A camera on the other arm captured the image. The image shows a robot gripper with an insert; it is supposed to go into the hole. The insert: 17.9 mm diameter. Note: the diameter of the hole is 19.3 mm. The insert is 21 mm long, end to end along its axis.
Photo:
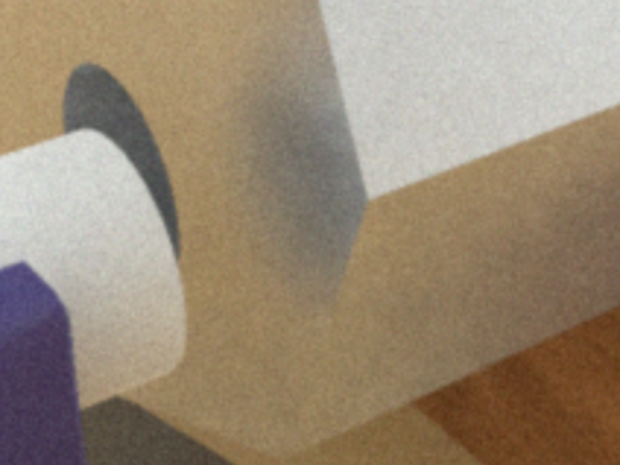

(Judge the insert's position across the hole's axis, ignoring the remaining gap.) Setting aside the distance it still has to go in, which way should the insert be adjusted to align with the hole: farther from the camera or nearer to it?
Farther

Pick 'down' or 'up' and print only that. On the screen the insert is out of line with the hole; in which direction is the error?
down

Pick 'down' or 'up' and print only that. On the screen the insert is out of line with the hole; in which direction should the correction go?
up
